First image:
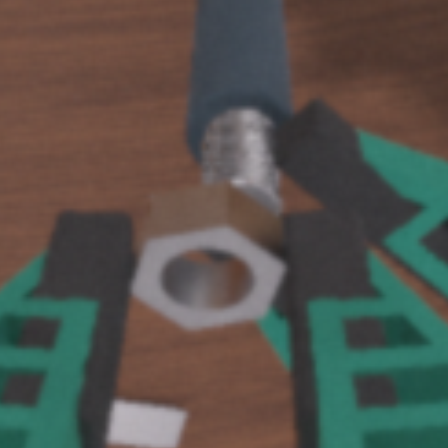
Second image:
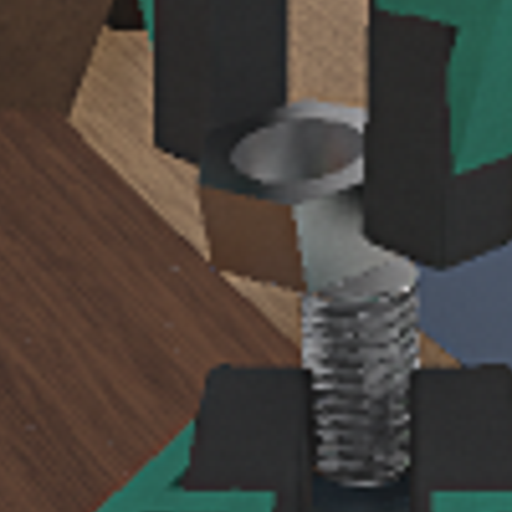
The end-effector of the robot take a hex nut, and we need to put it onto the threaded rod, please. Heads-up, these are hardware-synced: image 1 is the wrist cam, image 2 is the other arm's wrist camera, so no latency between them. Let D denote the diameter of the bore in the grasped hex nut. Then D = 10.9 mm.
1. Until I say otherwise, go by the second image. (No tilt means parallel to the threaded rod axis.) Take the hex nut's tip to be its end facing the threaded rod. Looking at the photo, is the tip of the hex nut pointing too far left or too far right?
It's pointing too far right.
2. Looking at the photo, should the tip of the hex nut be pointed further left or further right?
It should be pointed further left.
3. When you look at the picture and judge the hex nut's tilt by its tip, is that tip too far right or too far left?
The tip is too far right.
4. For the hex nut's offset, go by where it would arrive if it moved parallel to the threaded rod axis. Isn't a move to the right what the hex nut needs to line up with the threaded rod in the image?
Yes
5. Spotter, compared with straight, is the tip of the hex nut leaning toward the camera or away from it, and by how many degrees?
Away from the camera, 5.5°
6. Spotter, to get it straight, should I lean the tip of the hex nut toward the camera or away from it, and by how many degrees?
Toward the camera, 5.5°
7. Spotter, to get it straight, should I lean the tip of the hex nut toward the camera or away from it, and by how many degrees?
Toward the camera, 5.5°
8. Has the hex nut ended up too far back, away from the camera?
Yes
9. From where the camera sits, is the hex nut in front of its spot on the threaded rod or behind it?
behind
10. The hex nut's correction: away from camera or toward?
Toward the camera.
